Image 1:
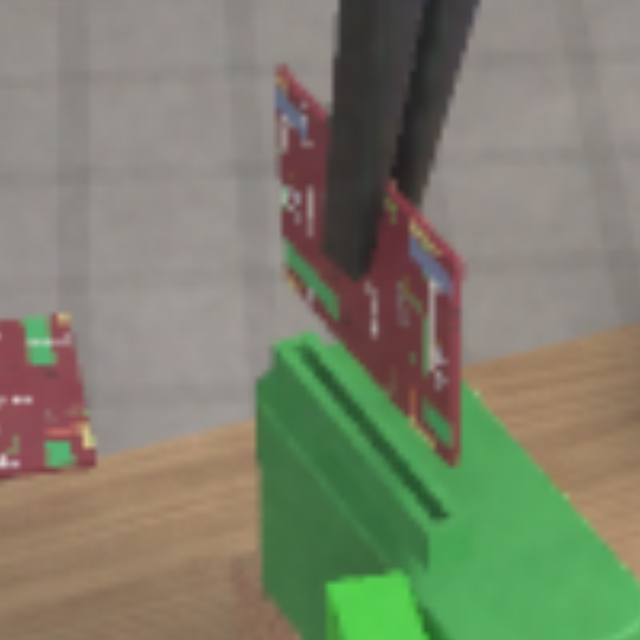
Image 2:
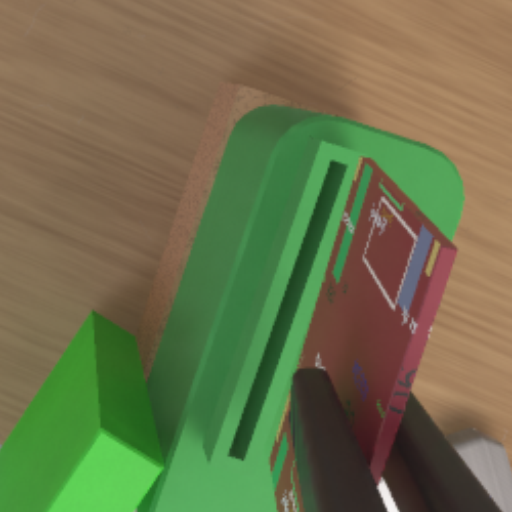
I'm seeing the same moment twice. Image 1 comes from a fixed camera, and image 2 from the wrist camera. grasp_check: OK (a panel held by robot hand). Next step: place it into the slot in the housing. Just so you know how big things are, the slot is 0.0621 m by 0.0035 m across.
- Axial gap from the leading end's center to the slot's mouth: 12 mm
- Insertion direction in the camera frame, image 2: [-0.03, -0.13, 0.99]
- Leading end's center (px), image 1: (370, 370)
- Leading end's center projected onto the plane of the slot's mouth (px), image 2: (302, 299)
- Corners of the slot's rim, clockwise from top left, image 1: (291, 347), (306, 342), (451, 517), (435, 523)
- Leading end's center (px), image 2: (318, 315)
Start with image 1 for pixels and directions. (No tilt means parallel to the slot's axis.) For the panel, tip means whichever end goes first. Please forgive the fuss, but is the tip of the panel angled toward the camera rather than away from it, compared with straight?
No
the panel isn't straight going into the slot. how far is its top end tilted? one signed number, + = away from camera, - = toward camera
-9°
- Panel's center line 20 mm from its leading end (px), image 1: (368, 297)
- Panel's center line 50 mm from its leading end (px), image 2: (368, 453)
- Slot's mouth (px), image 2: (286, 313)
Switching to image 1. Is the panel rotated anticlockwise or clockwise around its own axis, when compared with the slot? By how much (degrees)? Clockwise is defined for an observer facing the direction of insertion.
Anticlockwise, 5°
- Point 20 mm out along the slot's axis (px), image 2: (312, 343)
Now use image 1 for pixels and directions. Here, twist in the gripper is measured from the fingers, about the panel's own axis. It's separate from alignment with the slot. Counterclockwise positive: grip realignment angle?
+13°
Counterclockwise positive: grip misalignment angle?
-13°
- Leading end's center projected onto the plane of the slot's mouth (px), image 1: (370, 416)
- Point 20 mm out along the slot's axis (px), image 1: (369, 348)
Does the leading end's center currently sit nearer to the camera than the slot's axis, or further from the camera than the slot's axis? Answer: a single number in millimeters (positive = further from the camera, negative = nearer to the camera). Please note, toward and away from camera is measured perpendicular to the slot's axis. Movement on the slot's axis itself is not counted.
4
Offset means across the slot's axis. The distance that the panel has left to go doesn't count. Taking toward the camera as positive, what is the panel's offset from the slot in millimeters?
-4 mm
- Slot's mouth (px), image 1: (369, 429)
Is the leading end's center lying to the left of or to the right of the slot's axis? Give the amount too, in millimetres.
0 mm
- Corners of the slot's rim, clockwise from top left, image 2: (330, 159), (348, 165), (243, 460), (227, 455)
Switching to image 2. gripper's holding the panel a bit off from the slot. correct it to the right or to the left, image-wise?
to the left
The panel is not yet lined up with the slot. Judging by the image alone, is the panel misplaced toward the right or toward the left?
Toward the right
